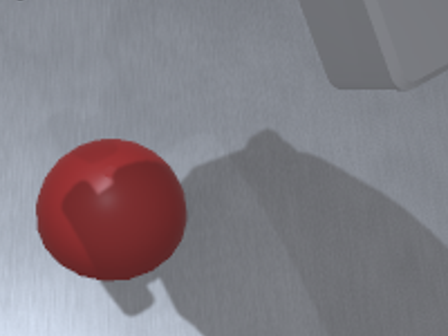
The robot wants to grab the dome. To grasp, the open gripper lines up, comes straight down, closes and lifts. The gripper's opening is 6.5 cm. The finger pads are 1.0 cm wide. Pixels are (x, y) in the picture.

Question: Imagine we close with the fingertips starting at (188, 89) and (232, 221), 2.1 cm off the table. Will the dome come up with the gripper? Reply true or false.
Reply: false
